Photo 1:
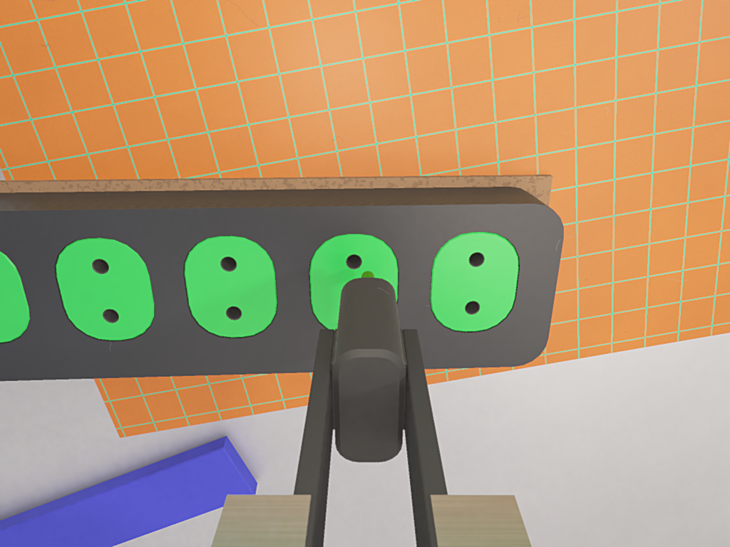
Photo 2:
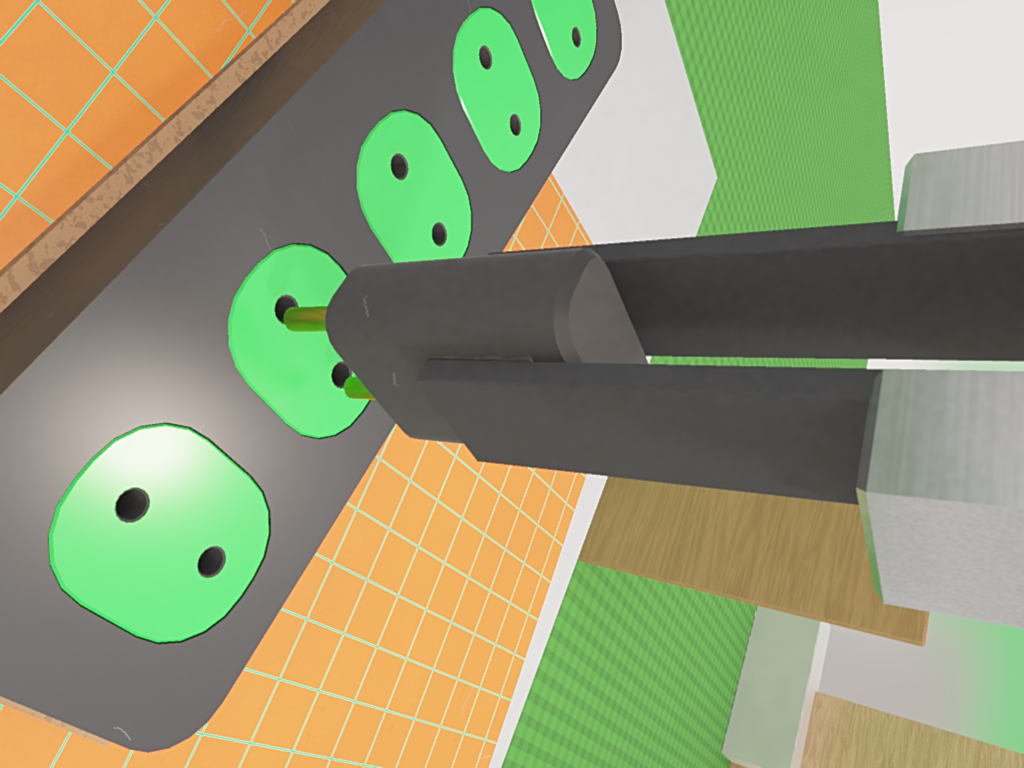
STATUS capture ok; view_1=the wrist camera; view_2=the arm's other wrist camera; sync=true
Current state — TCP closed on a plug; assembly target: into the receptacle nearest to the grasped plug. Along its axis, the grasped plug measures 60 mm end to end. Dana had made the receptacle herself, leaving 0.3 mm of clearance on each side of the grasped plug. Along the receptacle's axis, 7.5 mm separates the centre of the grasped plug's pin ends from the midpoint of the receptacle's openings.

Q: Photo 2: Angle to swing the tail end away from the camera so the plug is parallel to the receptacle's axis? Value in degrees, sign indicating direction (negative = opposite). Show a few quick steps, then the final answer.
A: Tip at (322, 355)
50 mm back along its center line: (555, 359)
If it were straight, that would be at (551, 375)
The difference has a component of 3.1 px away from the camera
At about 3.49 px/mm, that's 3.1 / 3.49 = 0.9 mm
Its tail end leans asin(0.9 / 50) = 1° that way, so its tip points towards the camera
So: -1
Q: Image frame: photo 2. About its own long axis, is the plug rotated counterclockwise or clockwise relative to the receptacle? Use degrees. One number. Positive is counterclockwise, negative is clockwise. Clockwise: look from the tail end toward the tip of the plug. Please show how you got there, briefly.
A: Across its tip, its midline runs from (316, 363) to (328, 346)
Matched to the receptacle, that would run from (316, 363) to (328, 346)
So it's rolled about 0°
So: 0
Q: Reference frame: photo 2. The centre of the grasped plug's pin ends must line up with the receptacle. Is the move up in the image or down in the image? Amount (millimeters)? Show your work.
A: Tip at (322, 355), receptacle at (315, 343)
Gap along the axis ≈ 7.5 mm
Pushed straight in, it lands at (295, 352)
Its miss has a component of 10.5 px down in the image
Scale that way ≈ 5.15 px/mm
Offset = 10.5 / 5.15 = 2.0 mm
So: 2.0 mm up
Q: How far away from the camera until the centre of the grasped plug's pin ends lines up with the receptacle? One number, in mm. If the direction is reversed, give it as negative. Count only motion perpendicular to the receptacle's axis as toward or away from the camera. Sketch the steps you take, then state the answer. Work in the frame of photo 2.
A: Photo 2: tip at (322, 355), receptacle at (315, 343)
Photo 1: tip at (367, 301), receptacle at (354, 286)
Let g be the gap along the axis, d the offset away from photo 2's camera, and s the offset downward in photo 2
s ≈ 2.0 mm
In photo 2 it looks 1.4 mm out along the axis: 0.65 g + 0.76 d - 0.01 s = 1.4
In photo 1 it looks 5.4 mm out along the axis: 0.4 g - 0.75 d - 0.52 s = 5.4
Solving: g = 7.5 mm, d = -4.6 mm
So: 4.6
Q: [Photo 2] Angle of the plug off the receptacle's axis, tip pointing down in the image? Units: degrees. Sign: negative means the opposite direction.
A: 3
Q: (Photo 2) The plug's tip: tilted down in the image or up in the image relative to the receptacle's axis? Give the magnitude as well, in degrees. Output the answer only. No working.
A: 3 degrees down
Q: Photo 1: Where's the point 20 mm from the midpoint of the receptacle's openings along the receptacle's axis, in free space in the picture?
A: (356, 311)
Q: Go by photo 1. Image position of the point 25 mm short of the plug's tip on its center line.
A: (368, 338)
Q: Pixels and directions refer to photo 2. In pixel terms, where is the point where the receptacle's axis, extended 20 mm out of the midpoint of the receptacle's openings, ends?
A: (389, 349)
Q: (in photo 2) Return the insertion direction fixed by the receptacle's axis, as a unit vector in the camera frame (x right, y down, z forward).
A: [-0.82, -0.08, 0.56]
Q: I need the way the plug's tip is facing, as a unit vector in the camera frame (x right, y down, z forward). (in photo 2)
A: [-0.84, -0.03, 0.55]
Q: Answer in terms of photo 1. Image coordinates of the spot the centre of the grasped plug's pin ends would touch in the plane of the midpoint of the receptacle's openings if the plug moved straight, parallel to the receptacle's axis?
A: (366, 292)
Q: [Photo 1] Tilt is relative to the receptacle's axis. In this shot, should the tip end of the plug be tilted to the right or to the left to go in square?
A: It should be tilted to the left.
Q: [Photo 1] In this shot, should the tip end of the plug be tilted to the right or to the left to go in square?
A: It should be tilted to the left.
